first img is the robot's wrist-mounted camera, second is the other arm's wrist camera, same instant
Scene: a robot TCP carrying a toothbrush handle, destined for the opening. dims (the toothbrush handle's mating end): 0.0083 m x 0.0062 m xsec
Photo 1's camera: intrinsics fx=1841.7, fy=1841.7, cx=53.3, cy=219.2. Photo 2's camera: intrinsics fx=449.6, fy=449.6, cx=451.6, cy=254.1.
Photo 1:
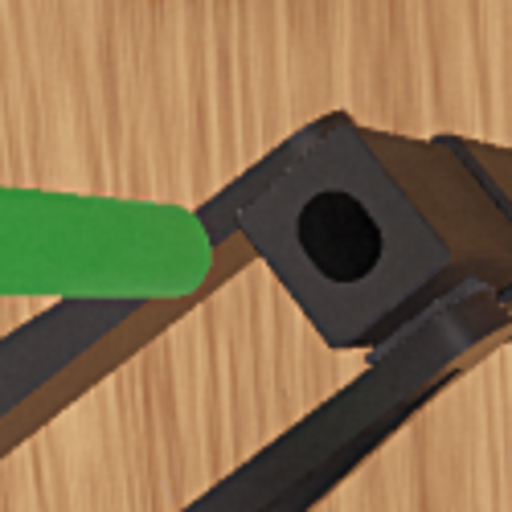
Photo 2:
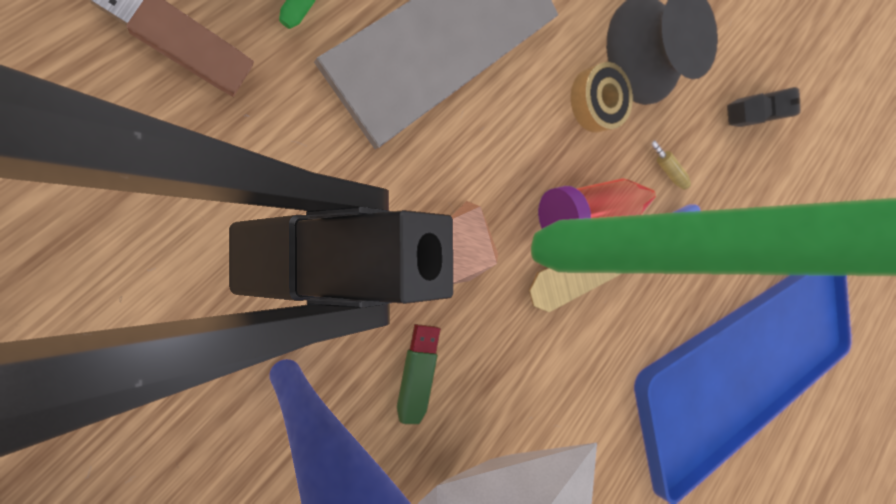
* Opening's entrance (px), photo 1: (339, 236)
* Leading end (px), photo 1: (191, 251)
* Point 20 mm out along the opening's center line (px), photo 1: (267, 232)
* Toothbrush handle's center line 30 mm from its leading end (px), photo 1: (33, 242)
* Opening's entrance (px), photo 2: (429, 256)
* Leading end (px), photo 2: (537, 247)
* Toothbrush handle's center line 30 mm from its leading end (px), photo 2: (764, 240)
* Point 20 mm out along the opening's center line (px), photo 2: (513, 256)
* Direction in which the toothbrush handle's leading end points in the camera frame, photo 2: [-0.78, 0.02, 0.62]
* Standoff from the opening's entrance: 27 mm
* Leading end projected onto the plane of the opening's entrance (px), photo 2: (414, 249)
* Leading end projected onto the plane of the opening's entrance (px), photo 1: (297, 254)
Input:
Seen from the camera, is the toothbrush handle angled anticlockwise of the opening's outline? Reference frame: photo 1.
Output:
No
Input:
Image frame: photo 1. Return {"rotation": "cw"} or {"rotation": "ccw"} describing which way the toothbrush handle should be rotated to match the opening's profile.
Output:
{"rotation": "ccw"}
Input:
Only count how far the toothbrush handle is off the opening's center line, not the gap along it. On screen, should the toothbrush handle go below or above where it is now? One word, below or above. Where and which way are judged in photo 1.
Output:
above
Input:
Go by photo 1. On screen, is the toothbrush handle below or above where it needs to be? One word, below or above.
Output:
below
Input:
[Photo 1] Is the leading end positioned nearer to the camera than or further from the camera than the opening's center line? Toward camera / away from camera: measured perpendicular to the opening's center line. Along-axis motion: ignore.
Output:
Further
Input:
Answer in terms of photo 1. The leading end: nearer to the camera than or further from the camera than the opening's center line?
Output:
Further
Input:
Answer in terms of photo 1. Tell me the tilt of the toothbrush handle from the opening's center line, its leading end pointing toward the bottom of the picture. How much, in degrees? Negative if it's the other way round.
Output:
1
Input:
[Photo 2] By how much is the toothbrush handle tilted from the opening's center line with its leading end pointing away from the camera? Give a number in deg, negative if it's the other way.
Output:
0
